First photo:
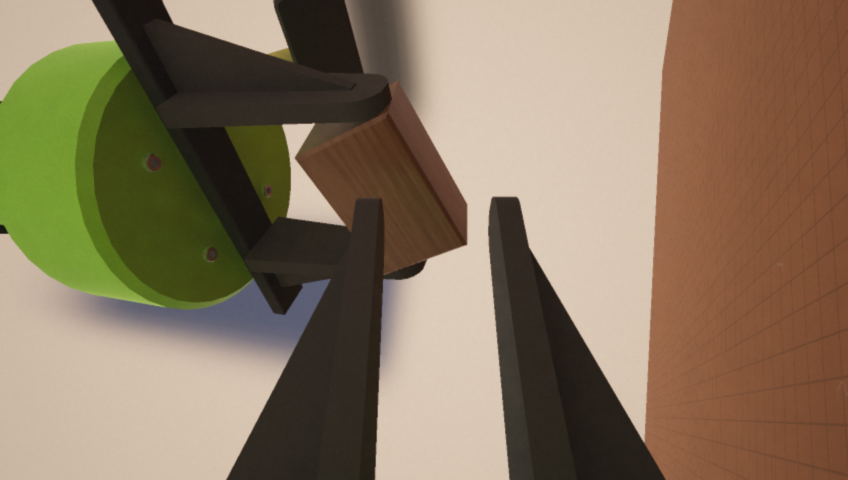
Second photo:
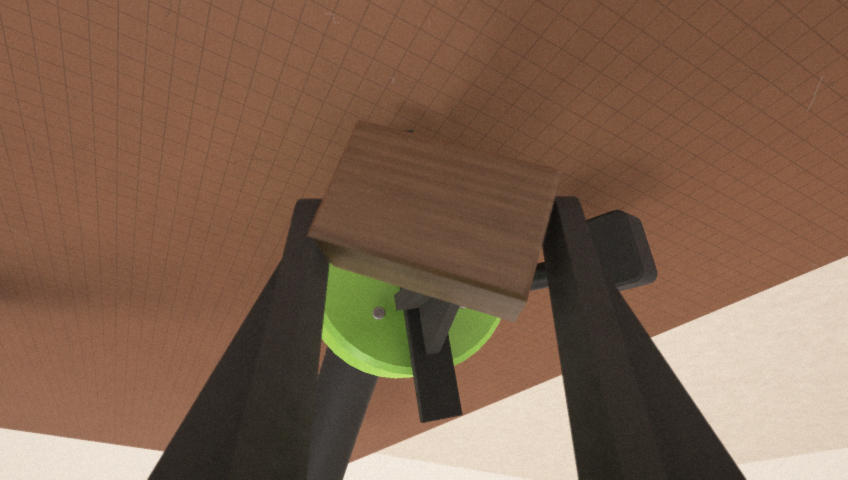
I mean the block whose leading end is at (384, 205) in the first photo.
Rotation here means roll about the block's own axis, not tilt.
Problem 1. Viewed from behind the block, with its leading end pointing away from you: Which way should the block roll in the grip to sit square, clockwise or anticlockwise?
anticlockwise
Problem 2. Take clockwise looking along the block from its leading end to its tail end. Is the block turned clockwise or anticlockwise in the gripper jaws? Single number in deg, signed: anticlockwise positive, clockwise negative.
19.0
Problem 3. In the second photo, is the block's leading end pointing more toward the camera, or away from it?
away
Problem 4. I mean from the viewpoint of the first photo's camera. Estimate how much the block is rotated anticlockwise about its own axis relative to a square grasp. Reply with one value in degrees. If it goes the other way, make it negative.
19.0
